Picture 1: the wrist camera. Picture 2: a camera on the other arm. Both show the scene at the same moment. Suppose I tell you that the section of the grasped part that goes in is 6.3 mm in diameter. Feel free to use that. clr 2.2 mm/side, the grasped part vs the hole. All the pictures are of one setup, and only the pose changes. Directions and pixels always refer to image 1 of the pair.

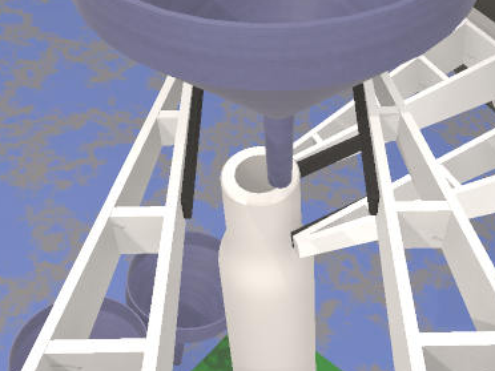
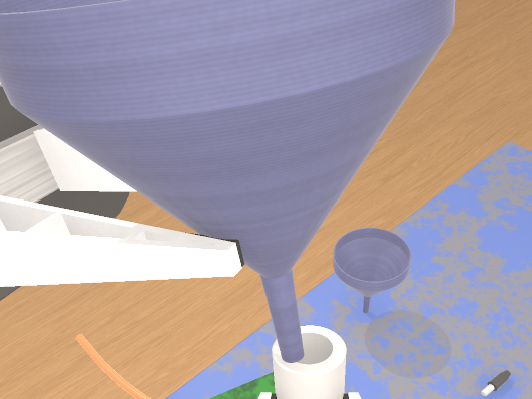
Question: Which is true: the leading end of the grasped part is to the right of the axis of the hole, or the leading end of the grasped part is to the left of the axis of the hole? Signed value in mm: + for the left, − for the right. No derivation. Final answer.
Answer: -4.1
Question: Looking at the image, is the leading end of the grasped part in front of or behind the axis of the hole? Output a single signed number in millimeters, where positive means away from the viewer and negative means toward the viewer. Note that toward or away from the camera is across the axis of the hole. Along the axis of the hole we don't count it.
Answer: -2.2
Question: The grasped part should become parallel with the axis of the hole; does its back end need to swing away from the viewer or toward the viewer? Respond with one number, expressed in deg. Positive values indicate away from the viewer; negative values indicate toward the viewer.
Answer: +7
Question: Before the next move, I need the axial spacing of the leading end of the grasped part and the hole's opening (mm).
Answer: 0.5

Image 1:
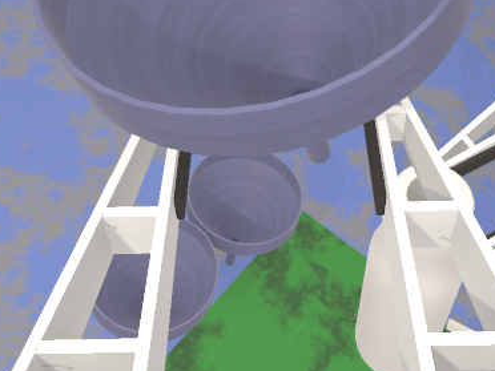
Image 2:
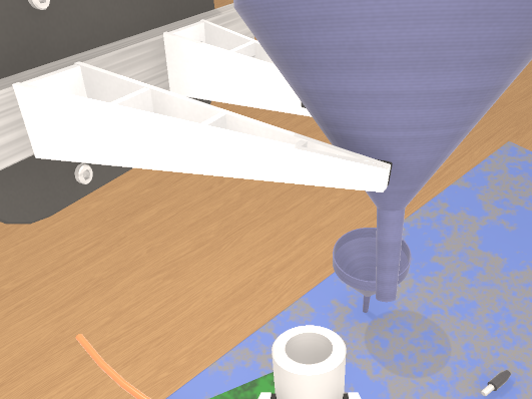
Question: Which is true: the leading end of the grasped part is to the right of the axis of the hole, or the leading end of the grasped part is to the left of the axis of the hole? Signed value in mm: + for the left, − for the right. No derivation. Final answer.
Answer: +24.8
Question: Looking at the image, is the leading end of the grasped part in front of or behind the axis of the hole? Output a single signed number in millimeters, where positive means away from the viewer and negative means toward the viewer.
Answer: +4.2
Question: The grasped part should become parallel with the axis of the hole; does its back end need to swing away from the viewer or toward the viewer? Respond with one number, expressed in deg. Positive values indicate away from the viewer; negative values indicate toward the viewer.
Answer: +8
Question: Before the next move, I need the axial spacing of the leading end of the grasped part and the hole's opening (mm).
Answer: 1.6
